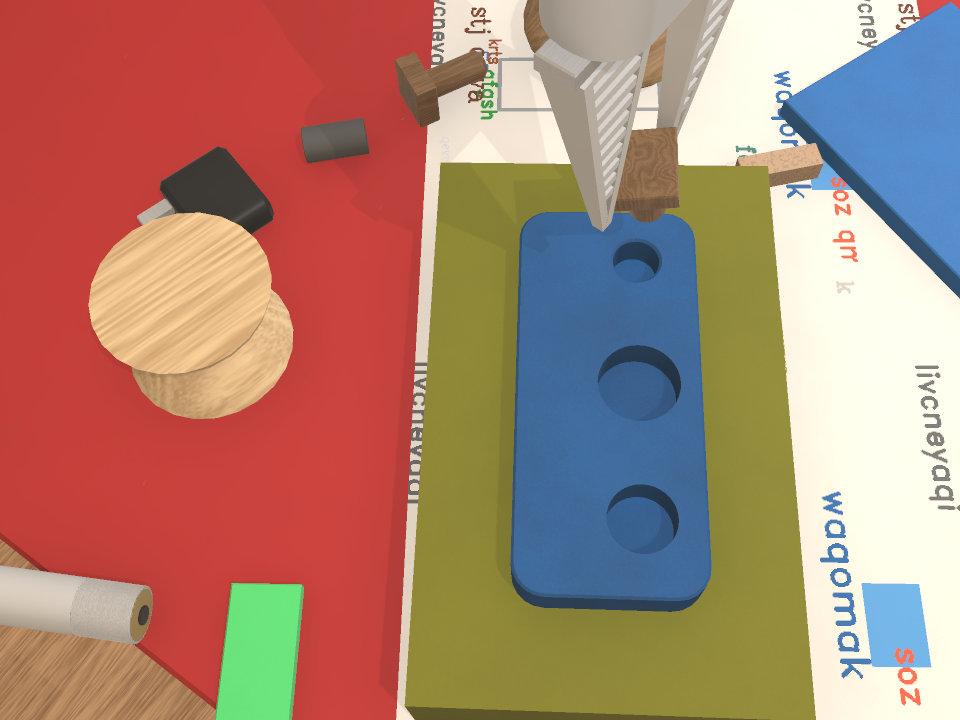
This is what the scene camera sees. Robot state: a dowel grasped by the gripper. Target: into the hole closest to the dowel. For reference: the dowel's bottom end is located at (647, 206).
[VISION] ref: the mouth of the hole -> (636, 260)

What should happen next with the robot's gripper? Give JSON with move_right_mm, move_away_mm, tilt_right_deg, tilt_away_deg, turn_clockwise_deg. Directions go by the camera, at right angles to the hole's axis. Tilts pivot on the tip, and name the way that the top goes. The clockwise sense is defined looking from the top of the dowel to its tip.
{"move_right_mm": -0.4, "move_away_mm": -1.7, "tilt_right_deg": 7, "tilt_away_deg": 15, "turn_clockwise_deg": 0}
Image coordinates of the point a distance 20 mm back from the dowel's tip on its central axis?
(643, 185)
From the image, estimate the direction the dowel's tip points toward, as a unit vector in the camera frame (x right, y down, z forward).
[0.21, 0.20, 0.96]
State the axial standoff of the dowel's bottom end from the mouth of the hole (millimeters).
34
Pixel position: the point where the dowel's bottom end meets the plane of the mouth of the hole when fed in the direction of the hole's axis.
(638, 256)
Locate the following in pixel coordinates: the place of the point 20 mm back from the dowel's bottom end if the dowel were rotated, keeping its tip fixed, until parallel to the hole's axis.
(654, 172)
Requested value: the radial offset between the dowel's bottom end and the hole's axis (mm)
2
